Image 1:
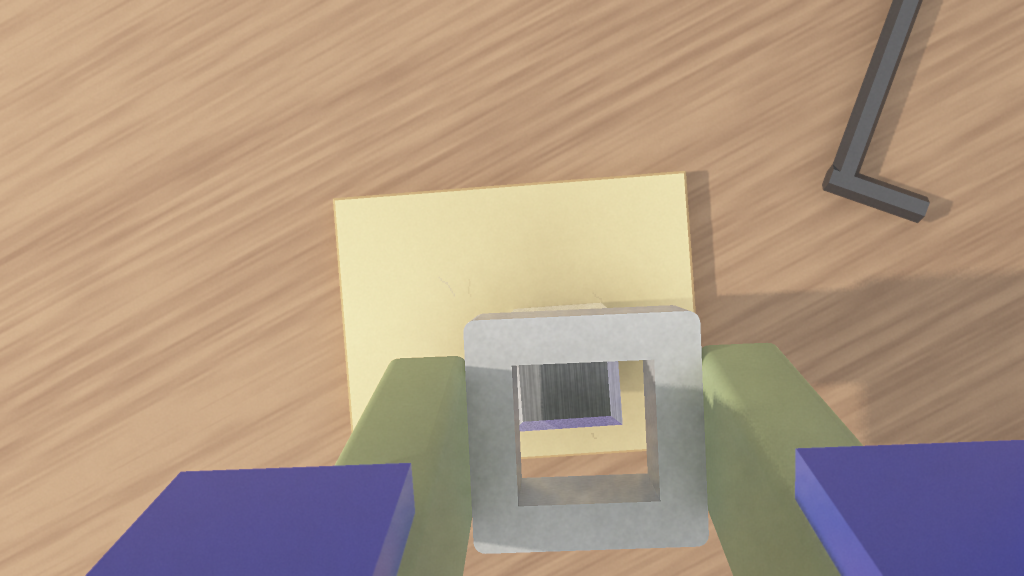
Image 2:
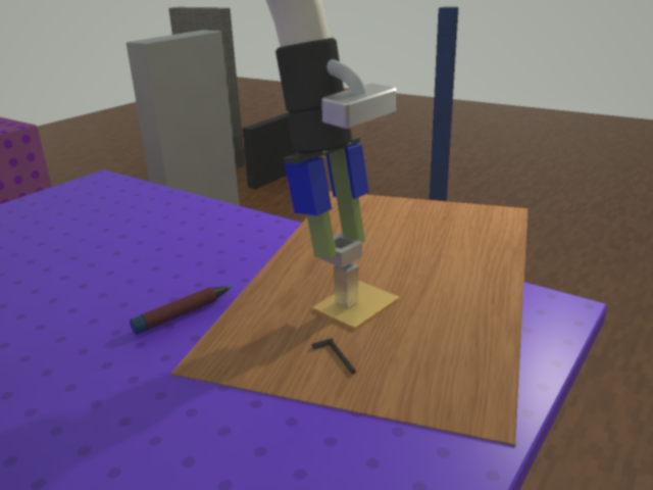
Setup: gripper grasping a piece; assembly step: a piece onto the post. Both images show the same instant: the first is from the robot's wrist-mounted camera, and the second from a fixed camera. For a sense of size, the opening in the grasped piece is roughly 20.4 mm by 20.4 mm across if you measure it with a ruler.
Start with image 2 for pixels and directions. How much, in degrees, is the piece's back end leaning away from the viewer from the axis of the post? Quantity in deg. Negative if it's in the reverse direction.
0
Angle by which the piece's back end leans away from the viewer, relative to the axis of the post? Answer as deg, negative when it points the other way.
0
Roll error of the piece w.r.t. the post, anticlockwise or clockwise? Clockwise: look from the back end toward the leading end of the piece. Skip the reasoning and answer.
Clockwise
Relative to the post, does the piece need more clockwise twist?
No.
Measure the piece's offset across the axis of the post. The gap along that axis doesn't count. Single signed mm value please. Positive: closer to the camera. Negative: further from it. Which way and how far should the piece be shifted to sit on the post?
1.8
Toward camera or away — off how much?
1.8 mm away from the camera.
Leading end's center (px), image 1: [581, 413]
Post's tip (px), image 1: [563, 374]
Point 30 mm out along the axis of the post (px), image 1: [566, 401]
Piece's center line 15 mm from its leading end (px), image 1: [585, 429]
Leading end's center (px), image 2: [340, 257]
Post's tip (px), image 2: [346, 264]
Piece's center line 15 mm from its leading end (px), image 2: [340, 245]
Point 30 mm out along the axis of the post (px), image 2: [345, 239]
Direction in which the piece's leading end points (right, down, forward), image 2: [0.04, 0.90, 0.43]
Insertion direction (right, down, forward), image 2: [0.04, 0.90, 0.43]
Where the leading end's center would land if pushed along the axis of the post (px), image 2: [340, 264]
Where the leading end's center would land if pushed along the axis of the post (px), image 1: [580, 406]
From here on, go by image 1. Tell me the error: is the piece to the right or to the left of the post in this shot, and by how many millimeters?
To the right, 2.9 millimeters
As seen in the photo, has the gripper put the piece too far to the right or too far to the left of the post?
It has put it too far to the right.
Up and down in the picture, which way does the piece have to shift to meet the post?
Up
